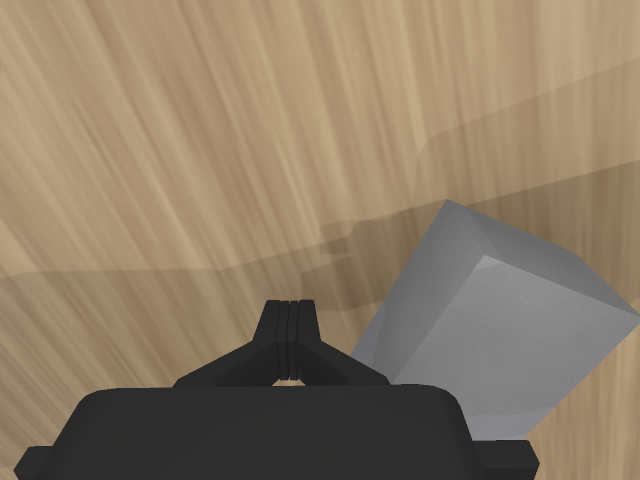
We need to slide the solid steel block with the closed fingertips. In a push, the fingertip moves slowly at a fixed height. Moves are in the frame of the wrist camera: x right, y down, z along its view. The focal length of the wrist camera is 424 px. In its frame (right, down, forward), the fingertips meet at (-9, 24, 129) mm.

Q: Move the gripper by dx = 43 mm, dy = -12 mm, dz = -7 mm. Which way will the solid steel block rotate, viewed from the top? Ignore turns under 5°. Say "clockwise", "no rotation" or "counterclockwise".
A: clockwise
